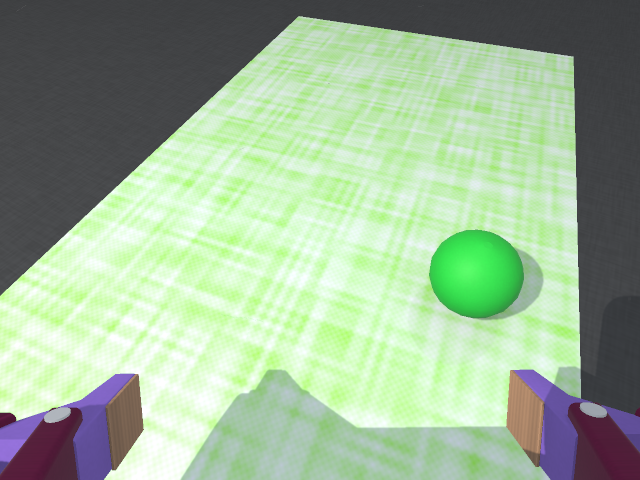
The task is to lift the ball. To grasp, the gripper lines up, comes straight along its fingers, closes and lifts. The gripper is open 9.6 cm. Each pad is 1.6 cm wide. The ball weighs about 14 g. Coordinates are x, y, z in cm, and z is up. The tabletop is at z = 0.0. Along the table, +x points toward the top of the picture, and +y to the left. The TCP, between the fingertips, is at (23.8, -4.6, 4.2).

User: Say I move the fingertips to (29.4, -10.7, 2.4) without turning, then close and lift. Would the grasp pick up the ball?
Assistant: Yes.
